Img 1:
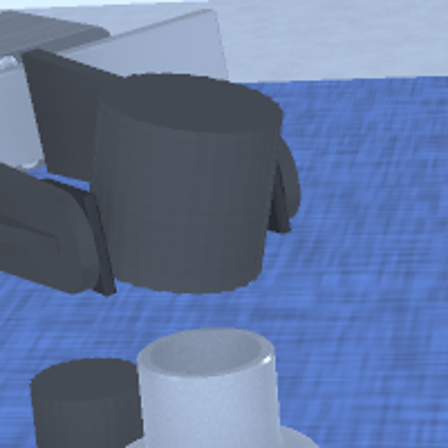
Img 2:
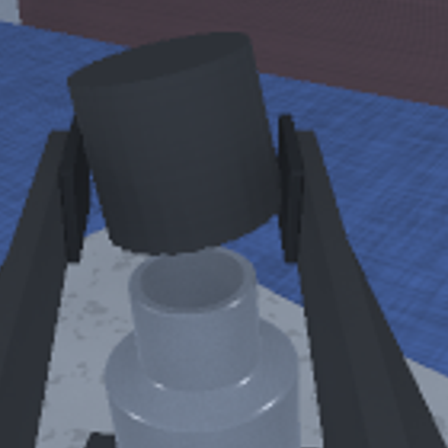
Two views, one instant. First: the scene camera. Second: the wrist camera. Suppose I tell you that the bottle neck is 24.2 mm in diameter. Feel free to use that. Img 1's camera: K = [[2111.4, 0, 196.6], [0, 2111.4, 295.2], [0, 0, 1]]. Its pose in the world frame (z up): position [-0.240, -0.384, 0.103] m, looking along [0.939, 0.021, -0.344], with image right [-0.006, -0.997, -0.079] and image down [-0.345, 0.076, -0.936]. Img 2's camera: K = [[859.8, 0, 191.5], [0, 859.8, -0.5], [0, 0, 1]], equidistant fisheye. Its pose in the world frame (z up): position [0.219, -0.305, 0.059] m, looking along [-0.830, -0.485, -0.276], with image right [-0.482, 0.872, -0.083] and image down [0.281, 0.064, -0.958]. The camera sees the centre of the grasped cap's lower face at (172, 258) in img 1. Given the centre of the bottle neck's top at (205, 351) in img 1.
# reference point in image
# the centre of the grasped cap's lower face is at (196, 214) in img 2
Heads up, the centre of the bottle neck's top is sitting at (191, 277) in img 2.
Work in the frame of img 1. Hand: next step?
Tilt the grasped cap's tail end 11 degrees left and 4 degrees to the far side, pivoting on its leading end. Move the grasped cap 4.3 mm right and 3.5 mm to the near side. Then slide it straight on.
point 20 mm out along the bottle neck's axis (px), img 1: (196, 244)
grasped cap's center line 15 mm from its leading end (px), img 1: (182, 177)
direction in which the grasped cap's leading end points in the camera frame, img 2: [0.22, 0.97, 0.13]
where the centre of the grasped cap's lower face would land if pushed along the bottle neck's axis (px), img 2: (203, 292)
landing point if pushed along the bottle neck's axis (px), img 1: (180, 346)
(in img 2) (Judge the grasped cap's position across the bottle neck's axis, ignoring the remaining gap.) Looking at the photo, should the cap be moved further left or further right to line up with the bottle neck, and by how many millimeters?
Further left, 1.9 mm
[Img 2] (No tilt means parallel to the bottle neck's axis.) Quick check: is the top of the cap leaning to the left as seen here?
Yes.
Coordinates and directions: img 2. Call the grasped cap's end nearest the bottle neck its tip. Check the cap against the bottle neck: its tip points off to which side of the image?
Right
